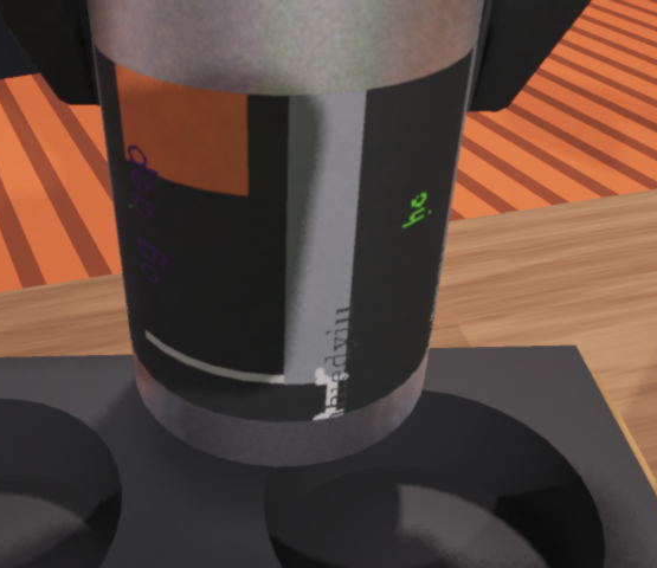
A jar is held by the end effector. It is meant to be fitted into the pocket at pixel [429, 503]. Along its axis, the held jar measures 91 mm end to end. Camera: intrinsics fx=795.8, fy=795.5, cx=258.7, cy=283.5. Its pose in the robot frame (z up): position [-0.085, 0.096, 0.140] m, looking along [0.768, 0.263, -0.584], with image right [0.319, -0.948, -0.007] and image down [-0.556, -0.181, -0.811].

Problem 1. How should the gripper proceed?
Move the jar 27.6 mm right and 23.2 mm to the near side. Then push it straight in.
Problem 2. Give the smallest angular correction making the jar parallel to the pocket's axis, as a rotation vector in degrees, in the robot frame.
[0, 0, 0]
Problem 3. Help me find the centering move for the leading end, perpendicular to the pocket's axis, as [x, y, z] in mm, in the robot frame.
[-18.1, -31.2, 0.0]
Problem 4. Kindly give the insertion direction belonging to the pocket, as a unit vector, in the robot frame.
[0.00, 0.00, -1.00]
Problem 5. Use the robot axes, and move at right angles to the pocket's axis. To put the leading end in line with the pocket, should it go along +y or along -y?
-y
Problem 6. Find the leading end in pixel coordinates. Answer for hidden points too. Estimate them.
(279, 364)
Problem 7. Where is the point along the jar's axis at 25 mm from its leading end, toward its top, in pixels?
(280, 251)
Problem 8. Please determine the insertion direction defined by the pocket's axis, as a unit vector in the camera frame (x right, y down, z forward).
[0.01, 0.81, 0.58]
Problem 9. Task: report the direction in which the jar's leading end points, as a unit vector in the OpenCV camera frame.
[0.00, 0.81, 0.59]
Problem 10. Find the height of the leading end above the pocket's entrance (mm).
6.2 mm
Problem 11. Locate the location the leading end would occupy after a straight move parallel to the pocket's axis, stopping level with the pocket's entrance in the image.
(278, 388)
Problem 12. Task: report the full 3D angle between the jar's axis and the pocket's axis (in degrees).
0°
